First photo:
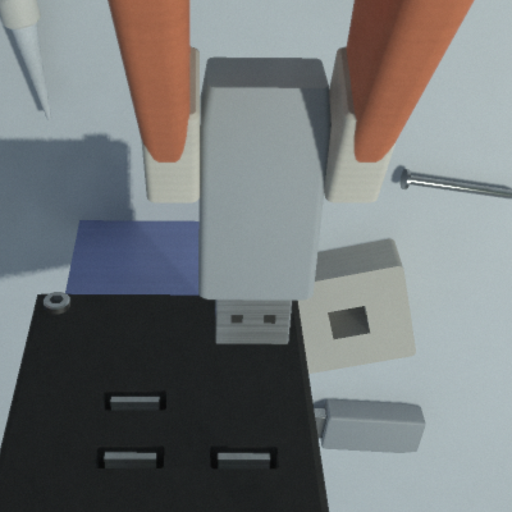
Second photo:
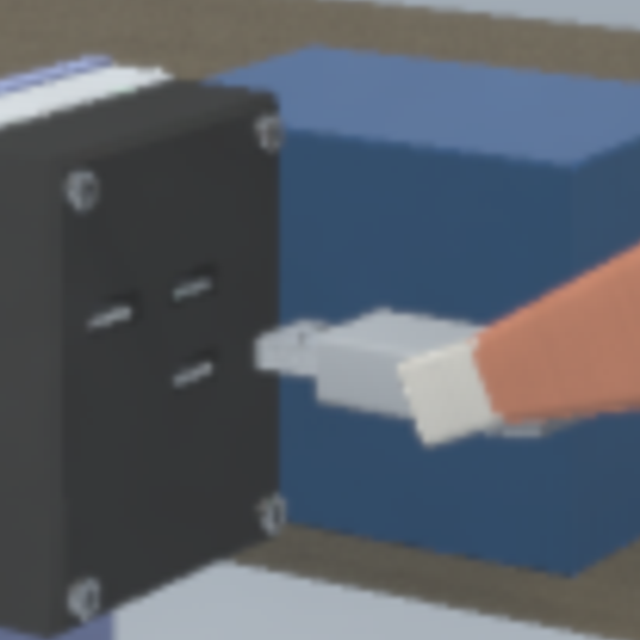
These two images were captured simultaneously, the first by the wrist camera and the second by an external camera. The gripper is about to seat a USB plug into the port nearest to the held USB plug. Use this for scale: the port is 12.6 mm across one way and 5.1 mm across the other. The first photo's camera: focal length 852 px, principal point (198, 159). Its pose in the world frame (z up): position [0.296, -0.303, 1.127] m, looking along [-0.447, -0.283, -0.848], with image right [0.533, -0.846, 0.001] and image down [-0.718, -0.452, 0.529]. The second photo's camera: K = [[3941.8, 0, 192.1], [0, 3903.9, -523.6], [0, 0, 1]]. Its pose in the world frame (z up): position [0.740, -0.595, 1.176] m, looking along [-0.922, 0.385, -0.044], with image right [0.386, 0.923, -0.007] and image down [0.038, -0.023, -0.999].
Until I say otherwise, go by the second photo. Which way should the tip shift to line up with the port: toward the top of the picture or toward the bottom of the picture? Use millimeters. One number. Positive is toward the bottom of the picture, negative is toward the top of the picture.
-0.3
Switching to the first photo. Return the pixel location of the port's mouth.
(244, 457)
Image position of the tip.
(251, 335)
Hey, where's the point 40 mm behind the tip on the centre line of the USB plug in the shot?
(263, 127)
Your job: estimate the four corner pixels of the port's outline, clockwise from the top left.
(210, 446), (277, 446), (279, 469), (210, 468)
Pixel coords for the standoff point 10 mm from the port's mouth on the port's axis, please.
(246, 420)
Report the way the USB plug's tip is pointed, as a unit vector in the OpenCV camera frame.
[-0.01, 0.84, 0.54]
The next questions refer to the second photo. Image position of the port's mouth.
(114, 312)
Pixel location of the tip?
(280, 344)
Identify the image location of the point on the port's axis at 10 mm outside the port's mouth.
(167, 322)
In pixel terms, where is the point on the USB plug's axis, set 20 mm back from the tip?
(395, 363)
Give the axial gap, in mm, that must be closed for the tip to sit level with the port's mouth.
30.4 mm
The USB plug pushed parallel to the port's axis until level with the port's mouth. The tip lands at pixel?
(114, 314)
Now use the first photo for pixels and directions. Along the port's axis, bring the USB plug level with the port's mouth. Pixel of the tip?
(244, 456)
